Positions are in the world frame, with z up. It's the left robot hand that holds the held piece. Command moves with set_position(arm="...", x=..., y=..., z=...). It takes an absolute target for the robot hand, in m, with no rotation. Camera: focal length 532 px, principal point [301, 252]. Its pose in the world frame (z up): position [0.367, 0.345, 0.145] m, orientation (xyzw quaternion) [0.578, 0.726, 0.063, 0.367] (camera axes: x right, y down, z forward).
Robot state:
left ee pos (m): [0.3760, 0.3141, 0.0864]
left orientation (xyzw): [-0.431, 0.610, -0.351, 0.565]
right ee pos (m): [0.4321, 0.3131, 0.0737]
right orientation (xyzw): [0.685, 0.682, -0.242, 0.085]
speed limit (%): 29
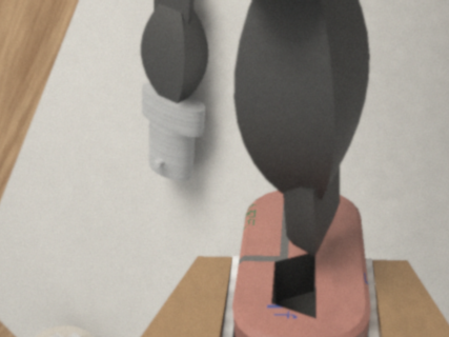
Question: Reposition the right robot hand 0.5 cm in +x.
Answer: set_position(arm="right", x=0.4371, y=0.3131, z=0.0737)
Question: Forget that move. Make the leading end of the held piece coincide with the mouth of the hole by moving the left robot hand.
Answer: set_position(arm="left", x=0.3823, y=0.3141, z=0.0919)
